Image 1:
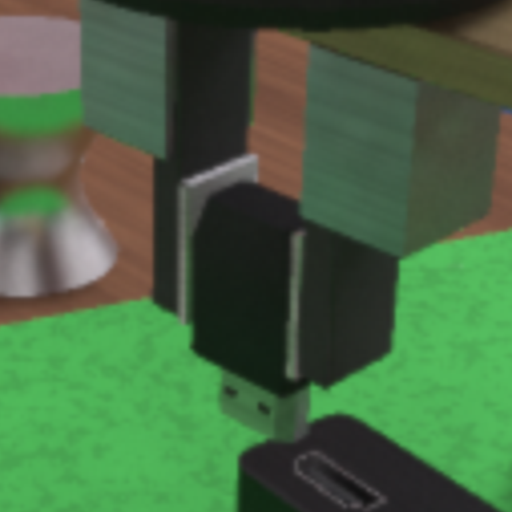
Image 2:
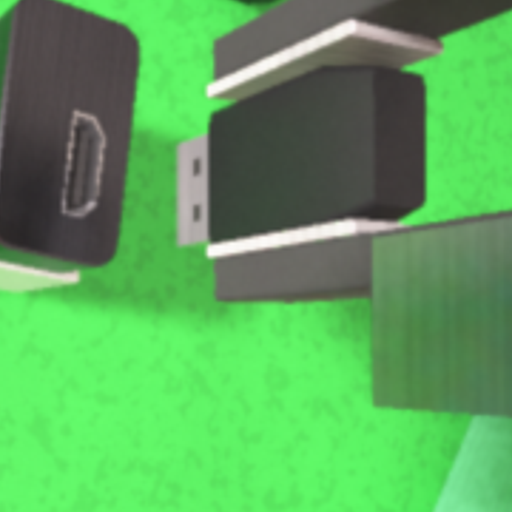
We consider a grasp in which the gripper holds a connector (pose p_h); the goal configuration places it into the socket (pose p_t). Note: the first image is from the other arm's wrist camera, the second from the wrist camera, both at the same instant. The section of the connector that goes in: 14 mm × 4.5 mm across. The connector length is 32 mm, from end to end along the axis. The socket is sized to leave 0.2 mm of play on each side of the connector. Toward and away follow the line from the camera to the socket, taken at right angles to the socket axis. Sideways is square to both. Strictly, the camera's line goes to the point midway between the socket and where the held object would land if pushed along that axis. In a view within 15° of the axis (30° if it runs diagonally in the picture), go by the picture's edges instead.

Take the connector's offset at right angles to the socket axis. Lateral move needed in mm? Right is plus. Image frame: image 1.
11 mm
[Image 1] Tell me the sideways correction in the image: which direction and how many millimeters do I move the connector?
Right, 11 mm
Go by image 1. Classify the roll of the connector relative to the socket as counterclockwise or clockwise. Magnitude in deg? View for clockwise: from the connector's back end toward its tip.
counterclockwise, 8 degrees
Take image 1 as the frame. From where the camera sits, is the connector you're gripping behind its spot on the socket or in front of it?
In front
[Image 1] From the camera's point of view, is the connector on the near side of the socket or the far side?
The near side.
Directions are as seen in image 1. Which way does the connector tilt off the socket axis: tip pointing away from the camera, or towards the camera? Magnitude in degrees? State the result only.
0 degrees
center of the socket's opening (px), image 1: [334, 482]
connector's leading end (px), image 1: [258, 421]
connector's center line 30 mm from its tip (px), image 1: [265, 218]
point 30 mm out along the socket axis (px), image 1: [347, 290]
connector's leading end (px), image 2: [189, 197]
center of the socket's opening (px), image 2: [84, 166]
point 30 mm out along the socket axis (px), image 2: [228, 106]
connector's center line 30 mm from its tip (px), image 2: [382, 142]
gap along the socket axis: 12 mm
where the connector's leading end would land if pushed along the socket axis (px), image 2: [139, 211]
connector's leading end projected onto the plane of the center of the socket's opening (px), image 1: [255, 492]
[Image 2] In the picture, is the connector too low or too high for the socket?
It's too low in the picture.
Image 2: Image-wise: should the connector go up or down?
Up
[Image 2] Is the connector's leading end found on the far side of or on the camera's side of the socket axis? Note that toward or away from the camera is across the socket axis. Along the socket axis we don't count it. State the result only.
far side
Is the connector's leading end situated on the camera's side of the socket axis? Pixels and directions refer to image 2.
no
